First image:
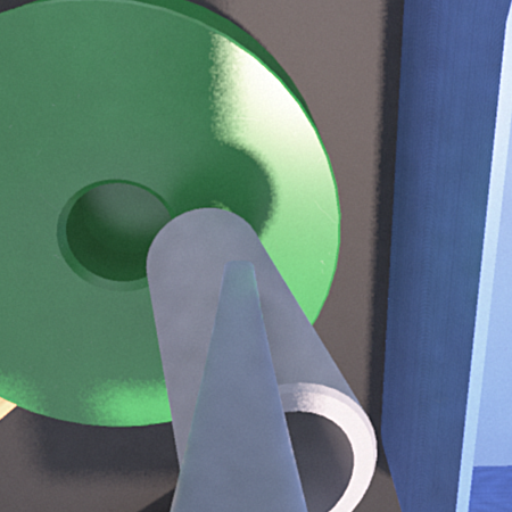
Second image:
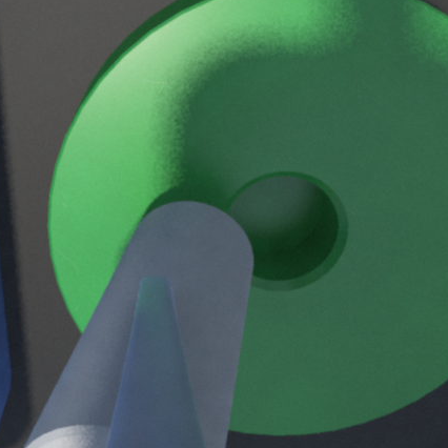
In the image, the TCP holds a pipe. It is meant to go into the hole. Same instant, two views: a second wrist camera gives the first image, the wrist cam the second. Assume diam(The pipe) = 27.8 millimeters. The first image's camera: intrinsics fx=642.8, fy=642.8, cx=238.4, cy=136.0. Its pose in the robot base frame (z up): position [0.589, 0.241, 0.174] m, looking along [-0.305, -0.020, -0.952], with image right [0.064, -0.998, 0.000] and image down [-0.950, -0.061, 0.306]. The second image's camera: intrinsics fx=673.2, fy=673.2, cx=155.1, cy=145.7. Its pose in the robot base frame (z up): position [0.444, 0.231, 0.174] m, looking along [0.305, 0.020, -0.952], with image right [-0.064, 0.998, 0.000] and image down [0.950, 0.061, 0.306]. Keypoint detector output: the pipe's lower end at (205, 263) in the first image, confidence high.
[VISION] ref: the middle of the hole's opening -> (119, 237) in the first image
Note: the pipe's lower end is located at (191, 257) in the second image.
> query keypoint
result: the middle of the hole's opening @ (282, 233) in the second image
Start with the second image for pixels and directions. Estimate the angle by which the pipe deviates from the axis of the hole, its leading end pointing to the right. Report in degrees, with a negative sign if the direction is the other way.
13

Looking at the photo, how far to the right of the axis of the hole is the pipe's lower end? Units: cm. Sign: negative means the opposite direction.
-2.19

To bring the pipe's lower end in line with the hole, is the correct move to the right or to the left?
Right

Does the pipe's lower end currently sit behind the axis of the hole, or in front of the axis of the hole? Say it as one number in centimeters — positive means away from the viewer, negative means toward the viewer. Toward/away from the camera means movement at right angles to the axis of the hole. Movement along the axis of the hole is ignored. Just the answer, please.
-0.63

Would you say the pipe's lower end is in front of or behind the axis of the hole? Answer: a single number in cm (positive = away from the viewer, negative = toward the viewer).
-0.63
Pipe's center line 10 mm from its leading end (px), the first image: (212, 282)
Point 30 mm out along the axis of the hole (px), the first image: (93, 301)
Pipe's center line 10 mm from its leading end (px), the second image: (183, 281)
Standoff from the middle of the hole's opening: 1.32 cm
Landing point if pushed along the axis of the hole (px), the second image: (188, 232)
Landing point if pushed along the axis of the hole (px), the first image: (207, 237)

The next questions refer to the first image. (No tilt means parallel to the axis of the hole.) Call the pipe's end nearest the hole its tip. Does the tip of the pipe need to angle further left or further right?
Further right

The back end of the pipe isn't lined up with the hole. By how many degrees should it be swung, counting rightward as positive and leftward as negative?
-11°

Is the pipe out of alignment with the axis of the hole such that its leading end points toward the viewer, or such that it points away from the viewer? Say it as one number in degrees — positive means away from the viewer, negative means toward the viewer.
6

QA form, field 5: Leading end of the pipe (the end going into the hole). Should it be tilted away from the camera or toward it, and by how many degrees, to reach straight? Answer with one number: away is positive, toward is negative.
-6°
